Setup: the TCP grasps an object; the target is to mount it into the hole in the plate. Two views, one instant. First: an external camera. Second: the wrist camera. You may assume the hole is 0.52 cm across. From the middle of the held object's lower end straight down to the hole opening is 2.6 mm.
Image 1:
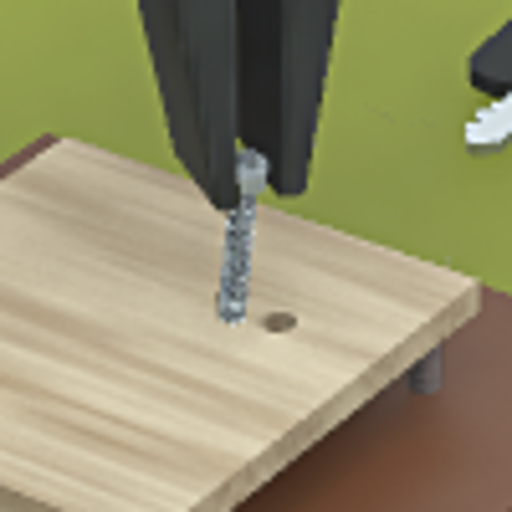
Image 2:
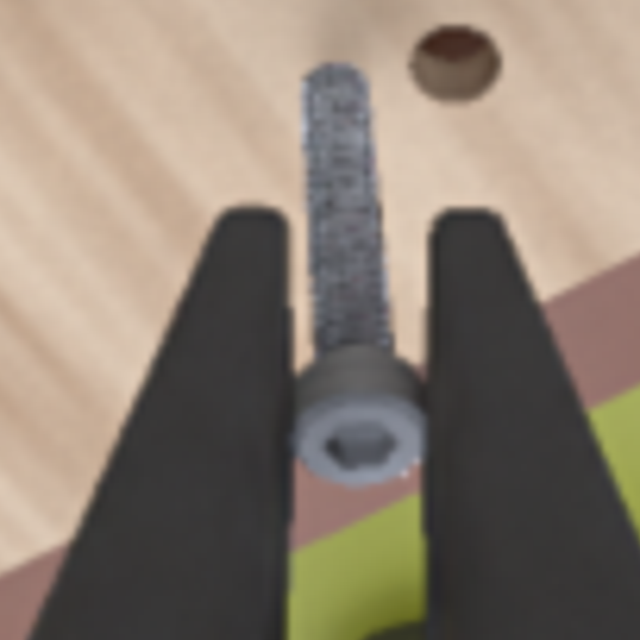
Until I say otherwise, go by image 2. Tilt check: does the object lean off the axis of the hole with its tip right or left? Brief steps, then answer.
Tip at (334, 87)
20 mm back along its center line: (353, 347)
If it were straight, that would be at (328, 301)
The difference has a component of 23.5 px right
At about 21.27 px/mm, that's 23.5 / 21.27 = 1.1 mm
Its back end leans asin(1.1 / 20) = 3° that way, so its tip points left
Final answer: Left
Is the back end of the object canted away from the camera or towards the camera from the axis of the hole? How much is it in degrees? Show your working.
If it were straight, the object would be seen about 30° from end-on
It's seen about 38° from end-on
Its back end leans 38 - 30 = 8° away from the camera, so its tip points towards the camera
Final answer: Away, 8°
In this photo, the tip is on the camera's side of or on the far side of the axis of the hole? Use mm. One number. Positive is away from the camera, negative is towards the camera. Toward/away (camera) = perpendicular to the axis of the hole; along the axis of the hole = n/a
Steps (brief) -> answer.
Image 2: tip at (334, 87), hole at (455, 64)
Image 1: tip at (231, 316), hole at (277, 322)
Let g be the gap along the axis, d the offset away from image 2's camera, and s the offset to the right in image 2
s ≈ -6.7 mm
In image 2 it looks 0.7 mm out along the axis: 0.49 g + 0.87 d + 0.05 s = 0.7
In image 1 it looks 1.0 mm out along the axis: 0.85 g - 0.49 d + 0.2 s = 1.0
Solving: g = 2.6 mm, d = -0.3 mm
Final answer: -0.3
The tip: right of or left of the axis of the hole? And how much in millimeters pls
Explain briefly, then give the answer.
Tip at (334, 87), hole at (455, 64)
Gap along the axis ≈ 2.6 mm
Pushed straight in, it lands at (335, 64)
Its miss has a component of 120.1 px left
Scale that way ≈ 17.82 px/mm
Offset = 120.1 / 17.82 = 6.7 mm
Final answer: Left, 6.7 mm
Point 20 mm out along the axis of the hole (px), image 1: (273, 196)
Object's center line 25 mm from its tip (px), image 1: (245, 169)
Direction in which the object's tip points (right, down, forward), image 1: [-0.04, 0.83, 0.56]
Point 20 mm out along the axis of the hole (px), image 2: (470, 270)
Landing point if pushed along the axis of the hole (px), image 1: (231, 332)
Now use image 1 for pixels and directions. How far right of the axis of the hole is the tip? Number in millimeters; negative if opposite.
-6.3
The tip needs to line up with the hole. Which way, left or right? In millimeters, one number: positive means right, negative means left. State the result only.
6.3
